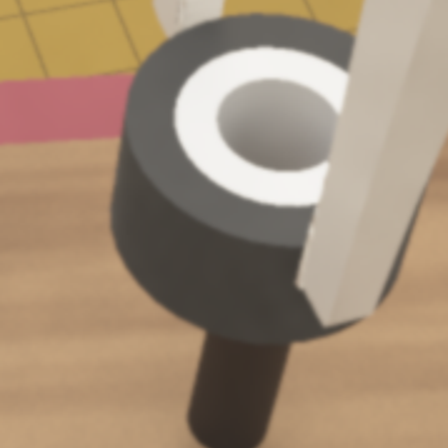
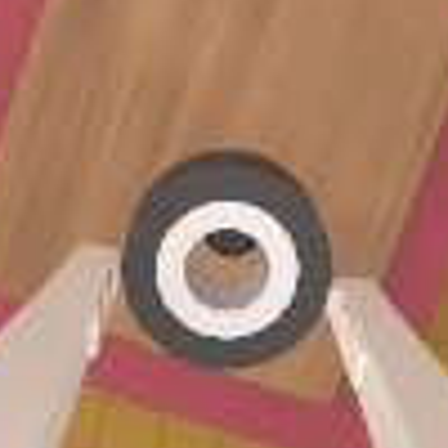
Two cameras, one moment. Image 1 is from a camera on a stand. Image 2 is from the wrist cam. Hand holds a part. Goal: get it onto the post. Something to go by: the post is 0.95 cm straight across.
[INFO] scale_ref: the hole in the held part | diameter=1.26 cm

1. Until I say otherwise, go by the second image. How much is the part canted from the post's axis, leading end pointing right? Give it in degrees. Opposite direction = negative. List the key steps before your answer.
Leading end at (226,243)
10 mm back along its center line: (226,258)
If it were straight, that would be at (227,259)
The difference has a component of 1.2 px left
At about 6.64 px/mm, that's 1.2 / 6.64 = 0.2 mm
Its tail end leans asin(0.2 / 10) = 1° that way, so its leading end points right
Answer: 1
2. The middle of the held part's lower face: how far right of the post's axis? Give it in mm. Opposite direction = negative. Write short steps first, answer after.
Leading end at (226,243), post at (232,230)
Gap along the axis ≈ 1.0 mm
Pushed straight on, it lands at (225,241)
Its miss has a component of 6.9 px left
Scale that way ≈ 6.24 px/mm
Offset = 6.9 / 6.24 = 1.1 mm
Answer: -1.1
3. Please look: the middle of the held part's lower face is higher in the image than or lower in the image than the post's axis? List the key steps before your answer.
Leading end at (226,243), post at (232,230)
Gap along the axis ≈ 1.0 mm
Pushed straight on, it lands at (225,241)
Its miss has a component of 11.1 px down in the image
Scale that way ≈ 6.05 px/mm
Offset = 11.1 / 6.05 = 1.8 mm
Answer: Lower
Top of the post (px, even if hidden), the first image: (274,236)
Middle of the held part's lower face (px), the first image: (254,229)
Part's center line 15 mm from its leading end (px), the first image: (275,138)
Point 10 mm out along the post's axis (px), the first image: (288,179)
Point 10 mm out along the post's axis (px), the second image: (235,245)
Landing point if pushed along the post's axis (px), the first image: (253,234)
